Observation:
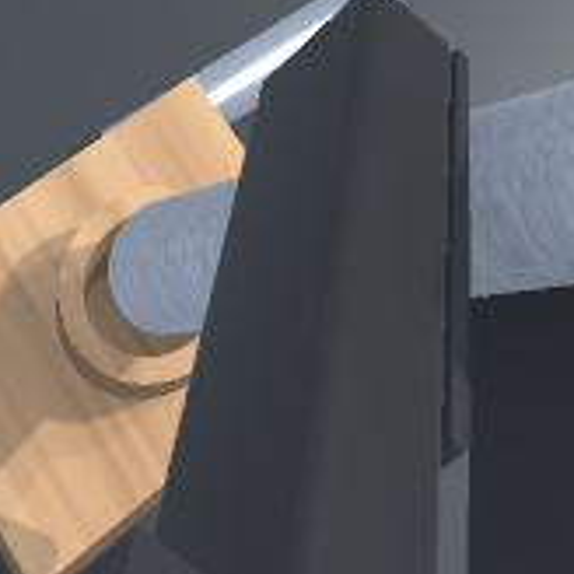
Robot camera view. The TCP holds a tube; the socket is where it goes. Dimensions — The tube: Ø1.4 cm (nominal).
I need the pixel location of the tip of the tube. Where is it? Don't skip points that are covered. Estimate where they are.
(168, 265)
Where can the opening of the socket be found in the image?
(153, 282)
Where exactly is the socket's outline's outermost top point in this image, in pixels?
(161, 210)
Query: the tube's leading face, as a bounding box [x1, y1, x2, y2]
[109, 198, 225, 334]
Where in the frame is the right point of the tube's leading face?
(224, 270)
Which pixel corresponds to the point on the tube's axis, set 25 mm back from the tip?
(273, 243)
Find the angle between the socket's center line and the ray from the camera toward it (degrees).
11.5°
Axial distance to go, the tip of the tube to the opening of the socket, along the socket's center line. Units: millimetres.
Hard to tell when looking along the axis: about 4 to 24 mm. A look from the side would help.
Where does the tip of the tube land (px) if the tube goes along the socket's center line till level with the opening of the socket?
(161, 285)
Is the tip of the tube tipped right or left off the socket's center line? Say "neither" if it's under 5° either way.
left
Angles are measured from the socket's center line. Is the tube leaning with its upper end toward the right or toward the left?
Its upper end is leaning toward the right.
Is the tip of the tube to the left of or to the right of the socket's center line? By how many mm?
right, 0.9 mm
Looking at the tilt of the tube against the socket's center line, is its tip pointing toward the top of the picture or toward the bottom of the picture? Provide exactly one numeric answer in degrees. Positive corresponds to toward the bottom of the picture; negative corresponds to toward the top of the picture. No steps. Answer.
-5.4
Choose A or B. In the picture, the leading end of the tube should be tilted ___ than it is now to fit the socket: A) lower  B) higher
A
